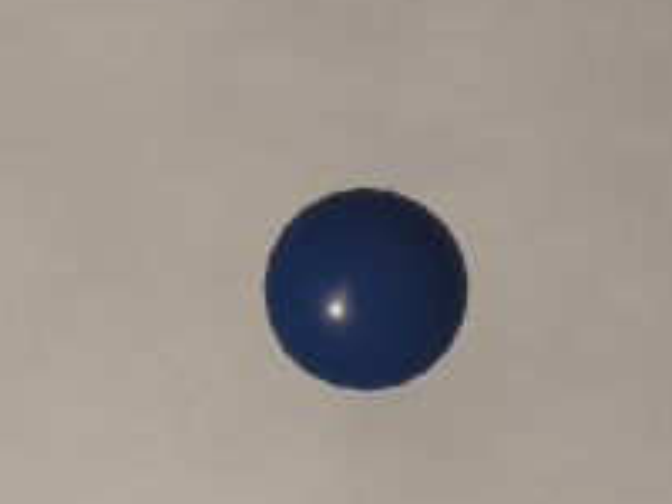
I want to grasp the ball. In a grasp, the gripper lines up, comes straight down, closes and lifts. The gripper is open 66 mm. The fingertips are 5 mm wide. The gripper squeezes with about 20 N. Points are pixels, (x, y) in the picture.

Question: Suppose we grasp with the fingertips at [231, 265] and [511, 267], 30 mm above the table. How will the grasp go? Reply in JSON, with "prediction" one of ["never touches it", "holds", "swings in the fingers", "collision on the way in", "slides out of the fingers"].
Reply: {"prediction": "holds"}
